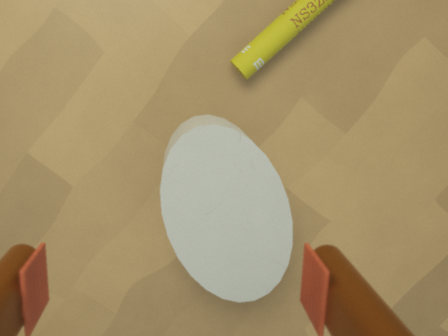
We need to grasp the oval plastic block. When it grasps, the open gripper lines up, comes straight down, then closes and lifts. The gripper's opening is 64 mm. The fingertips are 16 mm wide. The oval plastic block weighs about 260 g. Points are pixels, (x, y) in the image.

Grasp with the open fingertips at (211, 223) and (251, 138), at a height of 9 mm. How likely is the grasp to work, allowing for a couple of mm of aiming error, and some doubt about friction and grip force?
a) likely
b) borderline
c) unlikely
c
